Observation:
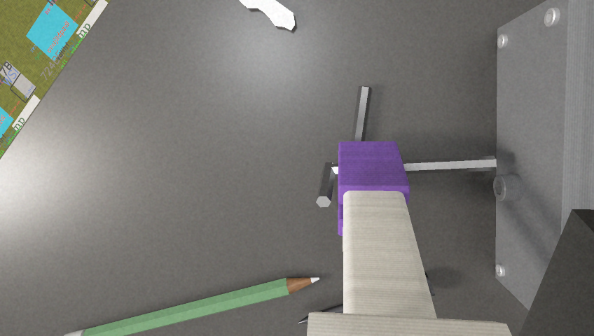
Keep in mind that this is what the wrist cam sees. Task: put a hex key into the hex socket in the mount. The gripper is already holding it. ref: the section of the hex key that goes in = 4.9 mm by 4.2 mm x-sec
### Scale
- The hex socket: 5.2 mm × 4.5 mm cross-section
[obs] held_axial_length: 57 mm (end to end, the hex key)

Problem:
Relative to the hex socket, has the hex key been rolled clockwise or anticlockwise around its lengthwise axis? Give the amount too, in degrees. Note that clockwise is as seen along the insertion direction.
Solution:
Unclear from this view: probably between 34.0 degrees clockwise and 2.0 degrees clockwise. A closer look or another angle would help.
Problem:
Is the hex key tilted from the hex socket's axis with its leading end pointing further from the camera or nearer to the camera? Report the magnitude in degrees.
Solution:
nearer, 5.8 degrees
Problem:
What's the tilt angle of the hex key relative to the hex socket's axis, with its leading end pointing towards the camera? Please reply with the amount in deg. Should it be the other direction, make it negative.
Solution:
5.8
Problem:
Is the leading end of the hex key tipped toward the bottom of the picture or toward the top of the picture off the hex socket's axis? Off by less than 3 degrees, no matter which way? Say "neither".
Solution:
neither
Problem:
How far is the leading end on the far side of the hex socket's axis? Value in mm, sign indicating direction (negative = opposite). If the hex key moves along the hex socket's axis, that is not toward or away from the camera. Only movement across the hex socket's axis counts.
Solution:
-3.7
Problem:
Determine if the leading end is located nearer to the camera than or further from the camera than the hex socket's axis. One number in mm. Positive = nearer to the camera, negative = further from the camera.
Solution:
3.7
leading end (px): x=495, y=163
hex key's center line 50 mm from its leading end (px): x=342, y=170
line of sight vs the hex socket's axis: 67.0 degrees
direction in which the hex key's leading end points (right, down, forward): [0.97, -0.05, -0.22]
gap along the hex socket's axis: 2.0 mm
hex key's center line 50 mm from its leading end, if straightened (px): x=341, y=170
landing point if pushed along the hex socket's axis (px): x=501, y=162
